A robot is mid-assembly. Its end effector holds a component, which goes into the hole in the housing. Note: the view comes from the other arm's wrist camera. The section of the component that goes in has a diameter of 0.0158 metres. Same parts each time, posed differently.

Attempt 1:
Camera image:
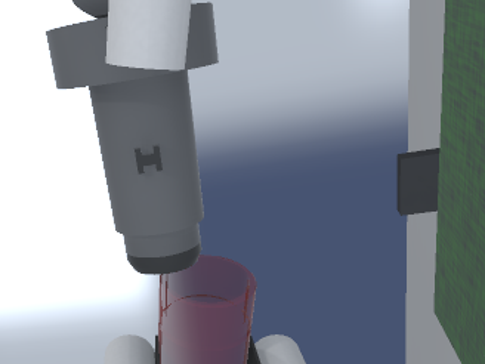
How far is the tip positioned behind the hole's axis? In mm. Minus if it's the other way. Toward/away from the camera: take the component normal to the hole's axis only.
-1
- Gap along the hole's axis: 4 mm

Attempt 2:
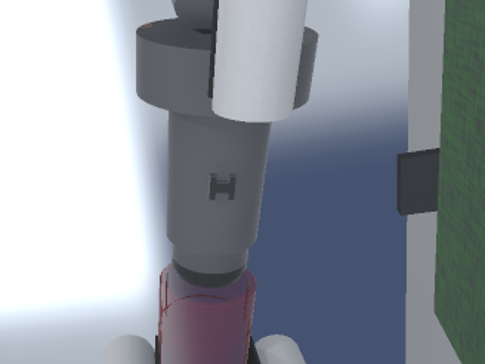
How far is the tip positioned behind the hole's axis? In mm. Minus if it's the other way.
0
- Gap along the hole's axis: 2 mm

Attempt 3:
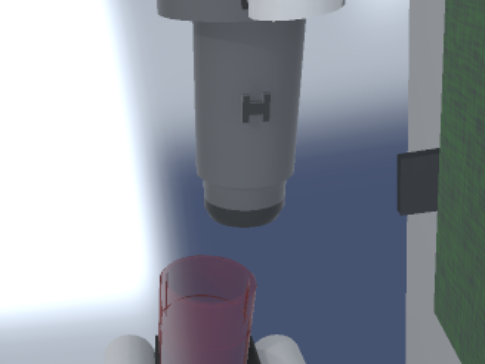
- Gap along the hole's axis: 16 mm

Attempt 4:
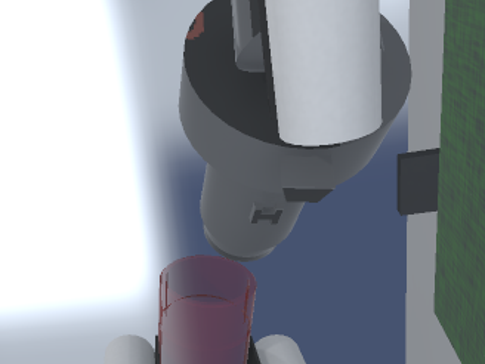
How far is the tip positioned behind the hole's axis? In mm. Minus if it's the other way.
2
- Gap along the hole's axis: 11 mm

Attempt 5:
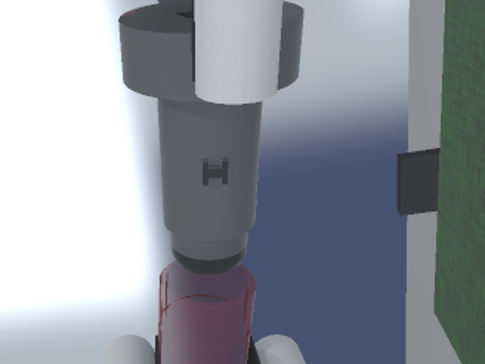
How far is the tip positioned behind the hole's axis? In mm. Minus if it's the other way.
1
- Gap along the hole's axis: 5 mm
